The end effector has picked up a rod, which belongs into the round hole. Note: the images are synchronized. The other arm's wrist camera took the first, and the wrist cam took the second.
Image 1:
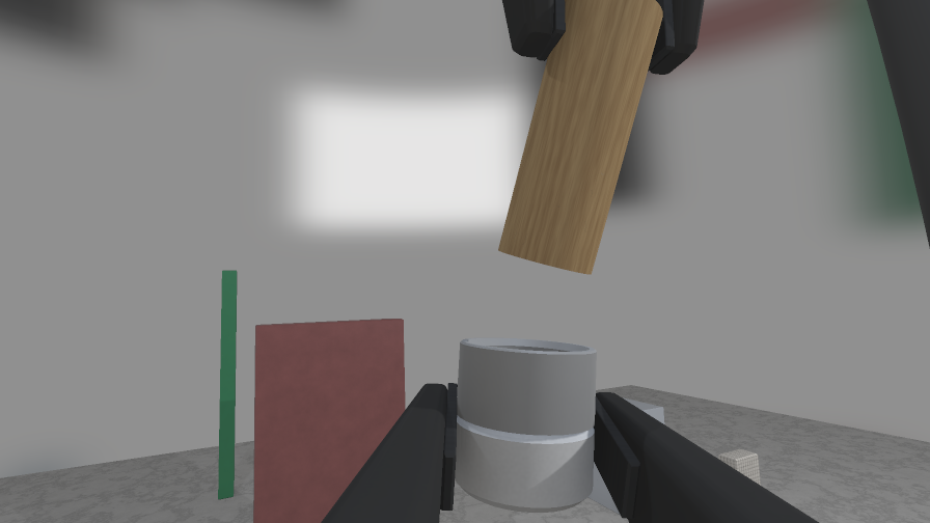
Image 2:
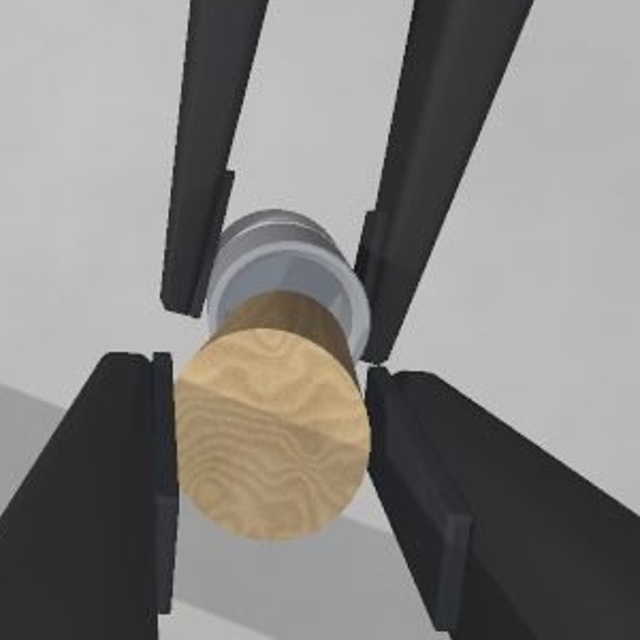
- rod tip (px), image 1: [543, 261]
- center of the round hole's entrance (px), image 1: [527, 344]
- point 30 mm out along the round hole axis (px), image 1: [532, 211]
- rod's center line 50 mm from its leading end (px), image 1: [603, 40]
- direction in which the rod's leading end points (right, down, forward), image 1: [-0.24, 0.97, 0.08]
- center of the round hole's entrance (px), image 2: [289, 321]
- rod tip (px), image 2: [282, 356]
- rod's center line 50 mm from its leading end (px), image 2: [268, 420]
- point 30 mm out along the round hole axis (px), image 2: [311, 386]
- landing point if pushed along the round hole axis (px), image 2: [272, 319]
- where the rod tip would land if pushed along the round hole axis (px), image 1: [540, 344]

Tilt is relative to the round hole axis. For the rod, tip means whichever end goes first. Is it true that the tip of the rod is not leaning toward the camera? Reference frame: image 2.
Yes

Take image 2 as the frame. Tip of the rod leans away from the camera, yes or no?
Yes

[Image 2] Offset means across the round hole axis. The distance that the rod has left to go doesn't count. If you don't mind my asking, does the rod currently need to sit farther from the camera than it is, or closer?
farther

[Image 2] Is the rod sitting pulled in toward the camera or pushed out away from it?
Pulled in toward the camera, 1 mm.

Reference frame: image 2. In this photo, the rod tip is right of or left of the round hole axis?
left

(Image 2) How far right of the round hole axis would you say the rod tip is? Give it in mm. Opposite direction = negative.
-3

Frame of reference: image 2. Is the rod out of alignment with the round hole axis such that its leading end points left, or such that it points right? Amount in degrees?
right, 4°

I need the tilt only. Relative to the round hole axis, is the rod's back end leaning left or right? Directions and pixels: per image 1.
right

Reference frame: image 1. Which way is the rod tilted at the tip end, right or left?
Left
